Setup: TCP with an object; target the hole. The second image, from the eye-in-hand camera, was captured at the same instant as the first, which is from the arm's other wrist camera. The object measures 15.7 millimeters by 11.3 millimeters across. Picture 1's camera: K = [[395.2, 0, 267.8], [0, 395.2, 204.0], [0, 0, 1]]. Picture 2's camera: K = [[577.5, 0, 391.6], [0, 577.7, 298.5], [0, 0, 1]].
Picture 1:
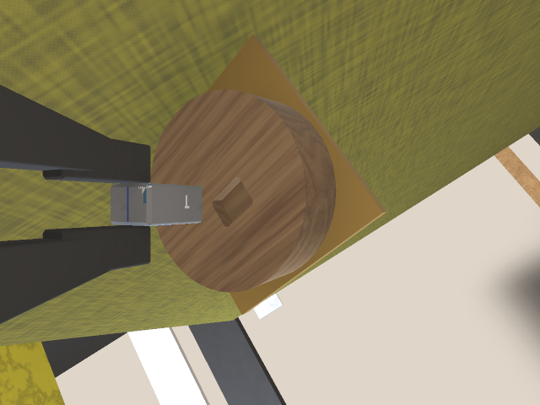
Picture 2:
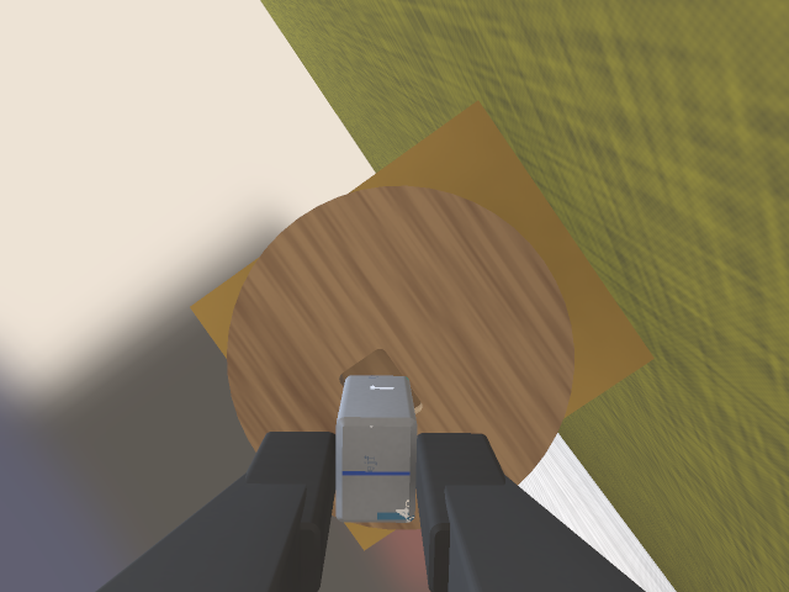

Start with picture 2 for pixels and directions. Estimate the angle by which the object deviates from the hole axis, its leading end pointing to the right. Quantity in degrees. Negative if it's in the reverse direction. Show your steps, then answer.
Leading end at (376, 416)
20 mm back along its center line: (376, 465)
If it were straight, that would be at (368, 455)
The difference has a component of 7.8 px to the right
At about 6.94 px/mm, that's 7.8 / 6.94 = 1.1 mm
Its tail end leans asin(1.1 / 20) = 3° that way, so its leading end points to the left
Answer: -3
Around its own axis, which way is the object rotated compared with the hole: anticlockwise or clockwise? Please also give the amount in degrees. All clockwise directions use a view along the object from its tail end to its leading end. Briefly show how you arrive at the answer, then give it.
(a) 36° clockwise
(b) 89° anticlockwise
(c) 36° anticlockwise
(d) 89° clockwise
Across its leading end, its midline runs from (350, 416) to (403, 417)
Matched to the hole, that would run from (355, 431) to (398, 402)
So it's rolled about 36° clockwise
Answer: a
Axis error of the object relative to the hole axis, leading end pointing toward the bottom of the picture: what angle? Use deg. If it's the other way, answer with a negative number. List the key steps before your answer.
Leading end at (376, 416)
20 mm back along its center line: (376, 465)
If it were straight, that would be at (368, 455)
The difference has a component of 10.7 px toward the bottom of the picture
At about 6.8 px/mm, that's 10.7 / 6.8 = 1.6 mm
Its tail end leans asin(1.6 / 20) = 5° that way, so its leading end points toward the top of the picture
Answer: -5
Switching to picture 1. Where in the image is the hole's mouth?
(231, 202)
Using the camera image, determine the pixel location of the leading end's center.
(184, 204)
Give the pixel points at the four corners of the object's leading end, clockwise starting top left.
(168, 190), (201, 189), (201, 219), (168, 218)
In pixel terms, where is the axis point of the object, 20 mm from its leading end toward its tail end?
(135, 204)
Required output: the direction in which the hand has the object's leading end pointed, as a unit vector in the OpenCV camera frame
[0.49, 0.00, 0.87]
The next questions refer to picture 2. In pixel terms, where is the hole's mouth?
(380, 392)
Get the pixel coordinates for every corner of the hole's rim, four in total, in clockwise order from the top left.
(336, 377), (381, 345), (425, 407), (379, 438)
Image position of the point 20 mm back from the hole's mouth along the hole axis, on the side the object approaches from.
(374, 418)
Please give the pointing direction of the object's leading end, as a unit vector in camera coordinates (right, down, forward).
[-0.02, -0.15, 0.99]
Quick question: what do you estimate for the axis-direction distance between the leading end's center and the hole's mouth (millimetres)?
22.5 mm
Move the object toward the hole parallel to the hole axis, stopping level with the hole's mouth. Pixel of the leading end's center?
(383, 388)
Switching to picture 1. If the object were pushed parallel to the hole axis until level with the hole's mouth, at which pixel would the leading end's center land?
(229, 200)
